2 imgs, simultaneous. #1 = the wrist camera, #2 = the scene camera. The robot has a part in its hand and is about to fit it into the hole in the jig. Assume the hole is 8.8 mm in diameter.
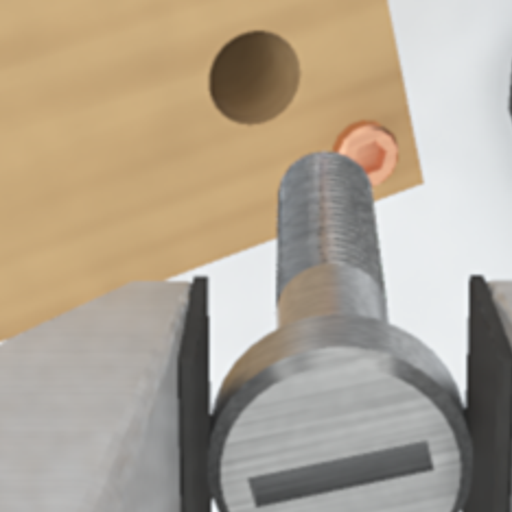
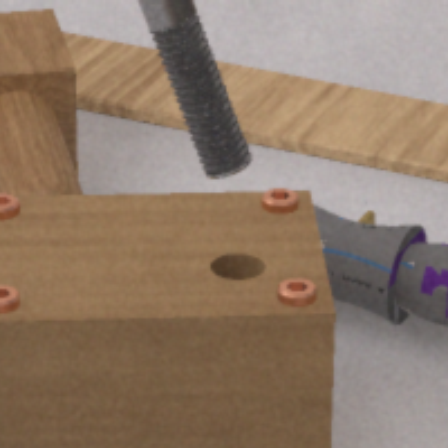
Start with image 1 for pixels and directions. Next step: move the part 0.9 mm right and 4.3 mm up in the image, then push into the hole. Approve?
Not yet. Swing the part's back end 21° right, pivoting on its leading end. Then make that move, and slide it straight in.
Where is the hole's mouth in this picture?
(254, 78)
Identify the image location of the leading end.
(325, 194)
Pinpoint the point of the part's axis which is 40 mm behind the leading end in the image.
(337, 415)
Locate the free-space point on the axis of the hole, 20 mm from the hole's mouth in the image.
(338, 147)
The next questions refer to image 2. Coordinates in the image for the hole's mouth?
(237, 266)
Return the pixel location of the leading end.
(229, 167)
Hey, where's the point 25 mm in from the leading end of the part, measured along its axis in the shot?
(172, 18)
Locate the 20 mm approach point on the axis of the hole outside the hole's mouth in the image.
(239, 151)
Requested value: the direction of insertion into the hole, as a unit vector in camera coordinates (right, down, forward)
[-0.02, 0.83, 0.55]
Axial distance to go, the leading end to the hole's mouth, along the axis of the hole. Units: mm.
19.2 mm
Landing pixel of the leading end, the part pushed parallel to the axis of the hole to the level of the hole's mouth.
(228, 278)
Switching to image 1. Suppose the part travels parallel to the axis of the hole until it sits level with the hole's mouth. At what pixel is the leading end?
(246, 124)
